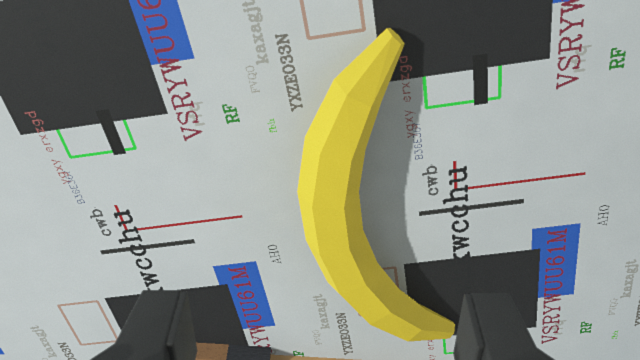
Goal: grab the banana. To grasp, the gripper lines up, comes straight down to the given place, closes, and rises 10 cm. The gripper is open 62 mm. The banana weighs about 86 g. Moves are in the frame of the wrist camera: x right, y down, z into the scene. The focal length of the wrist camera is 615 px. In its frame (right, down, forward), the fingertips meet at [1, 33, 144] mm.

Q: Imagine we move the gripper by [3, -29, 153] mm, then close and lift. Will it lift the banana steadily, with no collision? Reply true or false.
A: true

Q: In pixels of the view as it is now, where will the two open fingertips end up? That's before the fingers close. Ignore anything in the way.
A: [265, 188] and [393, 189]

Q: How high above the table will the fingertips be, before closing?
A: 10 mm

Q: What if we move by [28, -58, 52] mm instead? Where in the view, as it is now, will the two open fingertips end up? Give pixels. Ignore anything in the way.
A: [314, 101] and [509, 103]

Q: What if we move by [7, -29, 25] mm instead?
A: [237, 193] and [463, 195]

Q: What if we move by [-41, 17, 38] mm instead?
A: [80, 349] and [290, 351]

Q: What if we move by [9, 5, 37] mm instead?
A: [249, 309] and [460, 310]

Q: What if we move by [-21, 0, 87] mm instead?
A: [183, 268] and [348, 269]

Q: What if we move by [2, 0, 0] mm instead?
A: [201, 321] and [467, 323]
